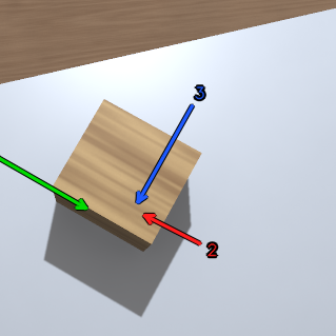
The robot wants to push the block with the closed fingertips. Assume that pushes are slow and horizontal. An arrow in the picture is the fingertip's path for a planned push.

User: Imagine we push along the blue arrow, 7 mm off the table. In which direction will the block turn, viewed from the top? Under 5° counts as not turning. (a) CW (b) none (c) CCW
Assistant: a
